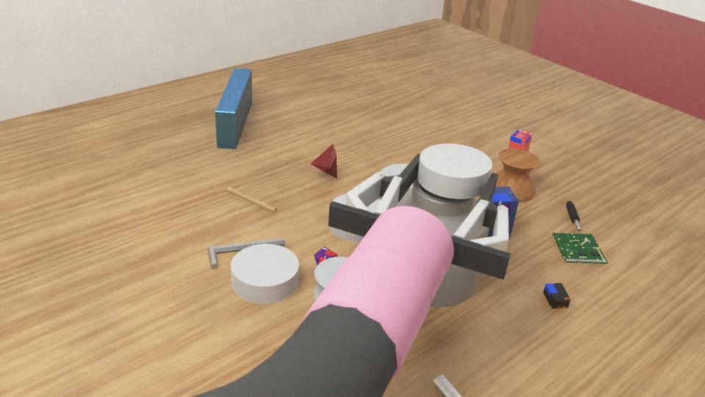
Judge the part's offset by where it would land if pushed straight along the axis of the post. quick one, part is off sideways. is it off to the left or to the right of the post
to the right
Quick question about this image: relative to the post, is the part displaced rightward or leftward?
It's displaced rightward.
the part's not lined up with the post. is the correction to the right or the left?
to the left
